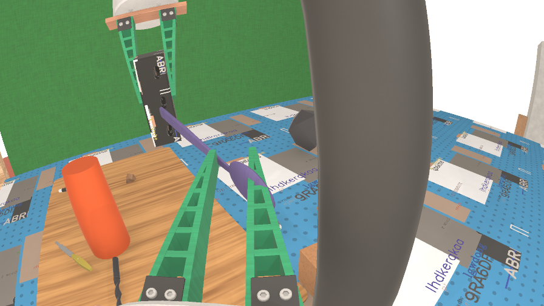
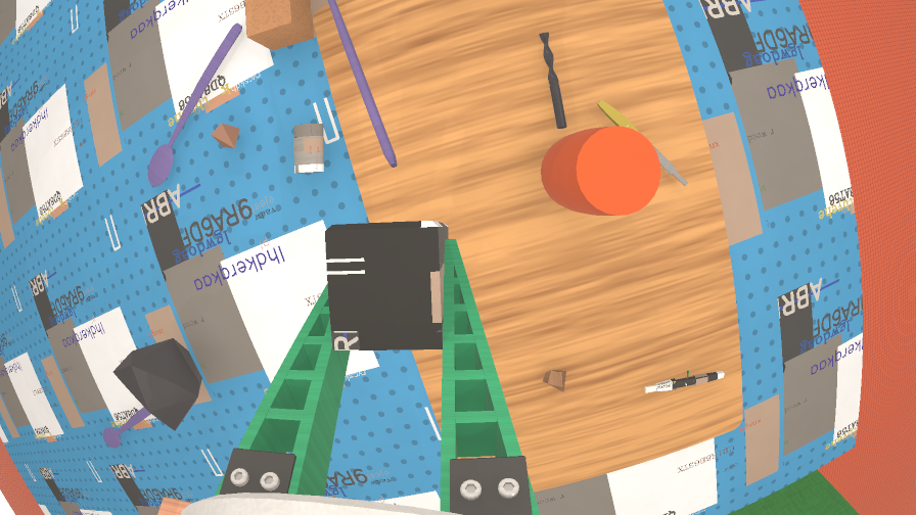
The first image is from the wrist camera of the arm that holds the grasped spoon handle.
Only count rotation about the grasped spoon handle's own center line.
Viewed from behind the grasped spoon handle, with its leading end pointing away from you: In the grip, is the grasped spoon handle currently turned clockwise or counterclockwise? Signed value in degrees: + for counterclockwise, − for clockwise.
-2

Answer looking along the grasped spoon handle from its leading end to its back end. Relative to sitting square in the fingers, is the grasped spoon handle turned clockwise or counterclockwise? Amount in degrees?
counterclockwise, 2°
